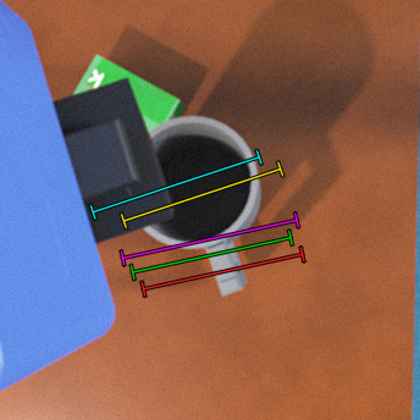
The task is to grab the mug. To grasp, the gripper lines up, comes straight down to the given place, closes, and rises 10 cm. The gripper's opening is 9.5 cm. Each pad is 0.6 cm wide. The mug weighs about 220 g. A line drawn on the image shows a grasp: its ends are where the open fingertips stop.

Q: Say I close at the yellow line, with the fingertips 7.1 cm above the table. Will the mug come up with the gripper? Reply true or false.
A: true
